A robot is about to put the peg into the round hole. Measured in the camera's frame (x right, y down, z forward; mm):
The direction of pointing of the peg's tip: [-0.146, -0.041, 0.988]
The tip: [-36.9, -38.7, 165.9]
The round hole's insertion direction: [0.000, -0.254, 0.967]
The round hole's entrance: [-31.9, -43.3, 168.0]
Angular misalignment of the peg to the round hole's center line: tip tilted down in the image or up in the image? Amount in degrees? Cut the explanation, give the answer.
down, 12°
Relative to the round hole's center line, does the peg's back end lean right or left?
right
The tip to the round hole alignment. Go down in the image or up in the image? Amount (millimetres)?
up, 4.0 mm
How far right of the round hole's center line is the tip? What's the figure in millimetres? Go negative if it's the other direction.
-4.9
